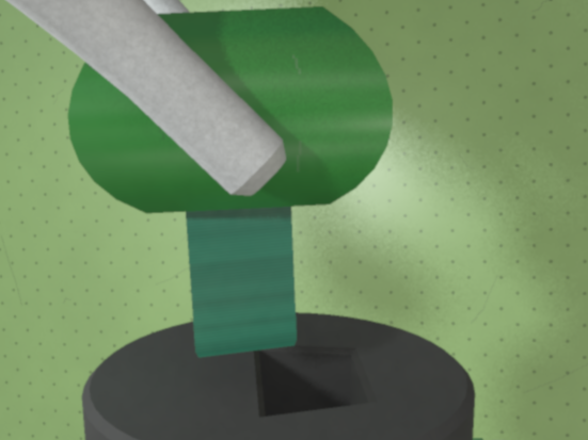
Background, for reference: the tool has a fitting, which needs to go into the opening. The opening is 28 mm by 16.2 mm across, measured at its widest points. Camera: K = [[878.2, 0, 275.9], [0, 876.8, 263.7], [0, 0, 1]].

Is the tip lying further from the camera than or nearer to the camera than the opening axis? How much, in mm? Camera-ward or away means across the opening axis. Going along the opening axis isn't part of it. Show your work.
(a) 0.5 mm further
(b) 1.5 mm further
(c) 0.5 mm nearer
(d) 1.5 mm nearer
Tip at (247, 327), opening at (310, 374)
Gap along the axis ≈ 8.9 mm
Pushed straight in, it lands at (248, 379)
Its miss has a component of 3.6 px nearer to the camera
Scale that way ≈ 2.42 px/mm
Offset = 3.6 / 2.42 = 1.5 mm
So: d
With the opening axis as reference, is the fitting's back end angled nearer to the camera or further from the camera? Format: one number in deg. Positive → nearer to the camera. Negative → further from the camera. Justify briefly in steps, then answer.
If it were straight, the fitting would be seen about 70° from end-on
It's seen about 72° from end-on
Its back end leans 72 - 70 = 2° further from the camera, so its tip points nearer to the camera
So: -2
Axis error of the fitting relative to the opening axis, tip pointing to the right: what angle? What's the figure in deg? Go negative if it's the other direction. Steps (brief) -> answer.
Tip at (247, 327)
30 mm back along its center line: (236, 140)
If it were straight, that would be at (242, 140)
The difference has a component of 6.2 px to the left
At about 6.61 px/mm, that's 6.2 / 6.61 = 0.9 mm
Its back end leans asin(0.9 / 30) = 2° that way, so its tip points to the right
So: +2
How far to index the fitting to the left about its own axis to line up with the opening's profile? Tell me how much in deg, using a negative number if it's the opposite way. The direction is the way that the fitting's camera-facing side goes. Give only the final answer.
-1
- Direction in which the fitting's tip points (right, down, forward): [0.04, 0.97, 0.25]
